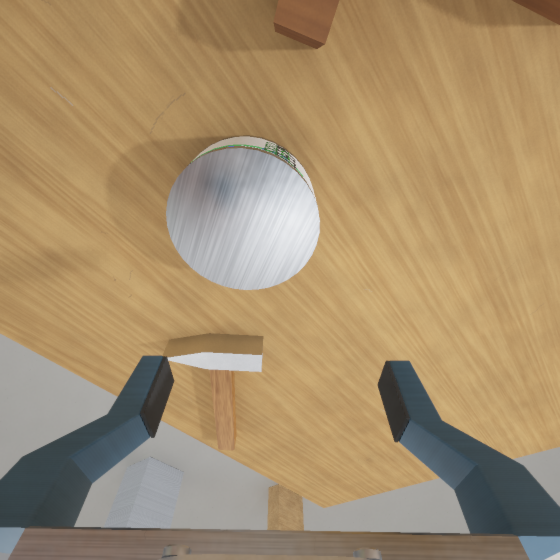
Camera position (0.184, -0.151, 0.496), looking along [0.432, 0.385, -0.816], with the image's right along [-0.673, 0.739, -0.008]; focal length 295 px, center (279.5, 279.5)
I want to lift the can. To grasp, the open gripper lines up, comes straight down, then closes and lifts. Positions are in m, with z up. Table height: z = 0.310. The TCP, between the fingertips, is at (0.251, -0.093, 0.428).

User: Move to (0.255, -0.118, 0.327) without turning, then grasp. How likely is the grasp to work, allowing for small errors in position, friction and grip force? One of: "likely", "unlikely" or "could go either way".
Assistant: unlikely

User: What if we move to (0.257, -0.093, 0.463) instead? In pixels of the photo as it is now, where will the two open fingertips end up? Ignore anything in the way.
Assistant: (119, 484) and (396, 489)

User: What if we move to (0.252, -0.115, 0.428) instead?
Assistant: (110, 340) and (338, 345)

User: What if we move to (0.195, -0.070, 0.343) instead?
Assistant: (309, 210) and (448, 214)

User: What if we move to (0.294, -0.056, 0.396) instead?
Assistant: (207, 387) and (343, 390)
